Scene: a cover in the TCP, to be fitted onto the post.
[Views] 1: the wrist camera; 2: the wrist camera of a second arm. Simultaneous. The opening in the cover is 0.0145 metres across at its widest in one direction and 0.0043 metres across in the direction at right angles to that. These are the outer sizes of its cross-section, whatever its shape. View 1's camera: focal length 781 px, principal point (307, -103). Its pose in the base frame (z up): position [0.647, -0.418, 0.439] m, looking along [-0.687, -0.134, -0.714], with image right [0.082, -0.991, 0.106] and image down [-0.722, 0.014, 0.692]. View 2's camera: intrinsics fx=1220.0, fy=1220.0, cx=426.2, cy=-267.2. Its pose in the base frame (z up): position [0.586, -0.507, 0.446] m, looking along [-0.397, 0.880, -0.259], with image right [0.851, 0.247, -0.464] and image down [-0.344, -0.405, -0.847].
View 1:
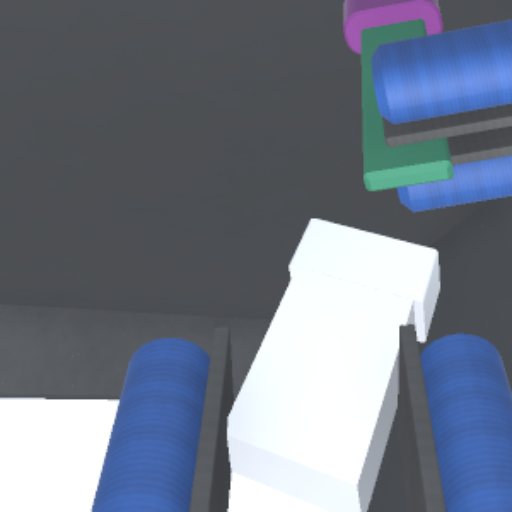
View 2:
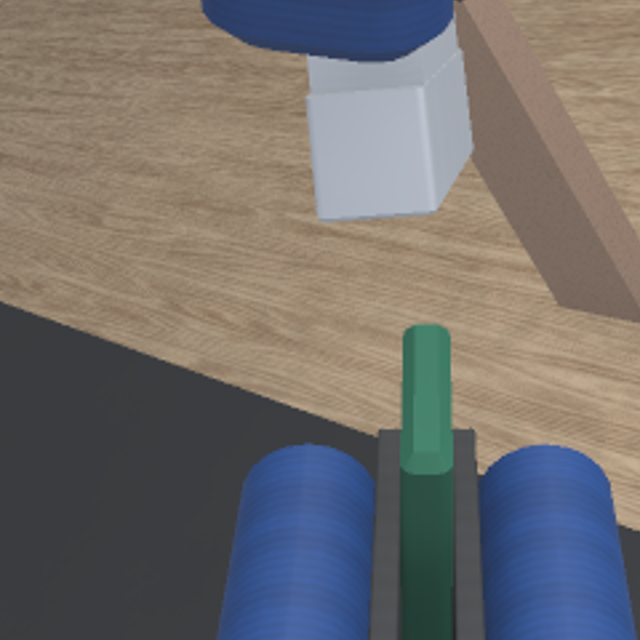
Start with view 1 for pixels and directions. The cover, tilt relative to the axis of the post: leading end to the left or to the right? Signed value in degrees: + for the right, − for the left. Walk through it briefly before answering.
Leading end at (374, 251)
20 mm back along its center line: (323, 389)
If it were straight, that would be at (379, 379)
The difference has a component of 57.7 px to the left
At about 8.49 px/mm, that's 57.7 / 8.49 = 6.8 mm
Its tail end leans asin(6.8 / 20) = 20° that way, so its leading end points to the right
Answer: +20
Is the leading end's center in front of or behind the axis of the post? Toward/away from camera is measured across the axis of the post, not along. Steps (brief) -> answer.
View 1: leading end at (374, 251), post at (408, 179)
View 2: leading end at (402, 184), post at (426, 383)
Let g be the gap along the axis, d the offset away from view 1's camera, and s the offset to the right in view 1
s ≈ -5.7 mm
In view 1 it looks 9.1 mm out along the axis: 0.61 g + 0.79 d + 0.03 s = 9.1
In view 2 it looks -1.8 mm across the axis (right is positive): -0.99 d - 0.14 s = -1.8
Solving: g = 11.8 mm, d = 2.6 mm
Answer: Behind
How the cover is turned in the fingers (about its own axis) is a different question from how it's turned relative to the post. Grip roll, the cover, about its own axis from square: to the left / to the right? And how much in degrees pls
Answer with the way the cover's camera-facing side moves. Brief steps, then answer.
Across its leading end, its midline runs from (314, 235) to (439, 269)
Square in the fingers, that would run from (313, 231) to (439, 273)
So it's rolled about 6° to the left
Answer: Left, 6°
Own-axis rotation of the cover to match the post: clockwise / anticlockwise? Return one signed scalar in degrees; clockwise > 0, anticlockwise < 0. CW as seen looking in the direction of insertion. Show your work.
Across its leading end, its midline runs from (314, 235) to (439, 269)
Matched to the post, that would run from (315, 242) to (438, 261)
So it's rolled about 9° clockwise
Answer: -9
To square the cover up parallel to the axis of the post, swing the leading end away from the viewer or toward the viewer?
Away
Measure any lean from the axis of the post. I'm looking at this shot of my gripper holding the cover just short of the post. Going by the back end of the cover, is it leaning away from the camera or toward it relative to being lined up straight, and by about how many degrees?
Away from the camera, 10°
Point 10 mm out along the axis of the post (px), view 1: (413, 225)
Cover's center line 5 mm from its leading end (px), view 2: (395, 114)
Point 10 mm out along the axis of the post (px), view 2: (426, 260)
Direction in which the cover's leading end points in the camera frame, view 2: [0.11, 0.98, -0.13]
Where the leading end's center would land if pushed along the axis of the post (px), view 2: (403, 324)
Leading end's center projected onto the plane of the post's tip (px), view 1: (372, 195)
